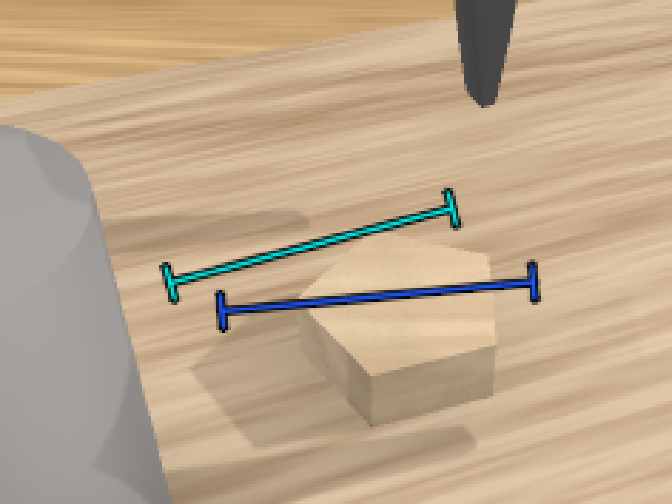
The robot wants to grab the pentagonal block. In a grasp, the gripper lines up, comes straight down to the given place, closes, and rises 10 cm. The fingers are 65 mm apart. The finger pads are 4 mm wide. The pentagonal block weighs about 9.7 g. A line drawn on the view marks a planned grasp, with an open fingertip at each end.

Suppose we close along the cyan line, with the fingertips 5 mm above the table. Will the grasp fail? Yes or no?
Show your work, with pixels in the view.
Open fingertips: (169, 282) and (452, 208)
Way in: clear.
Between the pads: nothing. They close 9 mm to the side of it.
Answer: Yes
